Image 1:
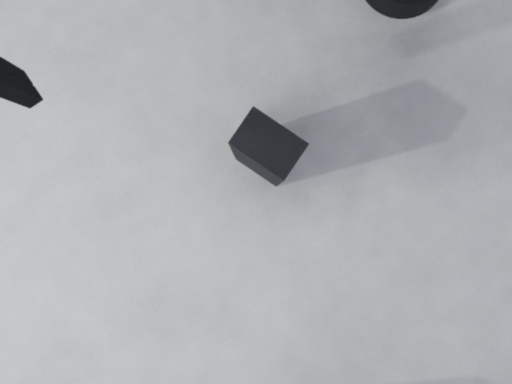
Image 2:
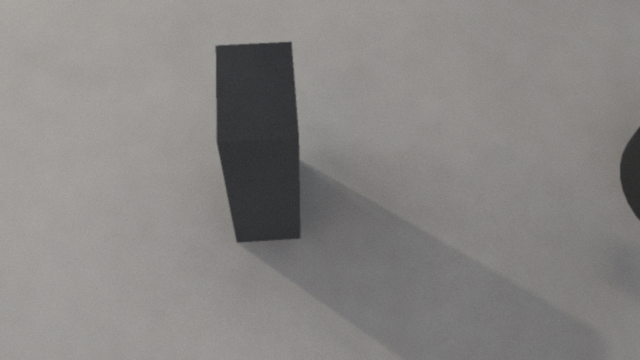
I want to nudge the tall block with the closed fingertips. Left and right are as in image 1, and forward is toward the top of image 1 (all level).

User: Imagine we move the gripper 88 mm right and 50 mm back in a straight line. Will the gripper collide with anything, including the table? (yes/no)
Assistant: no
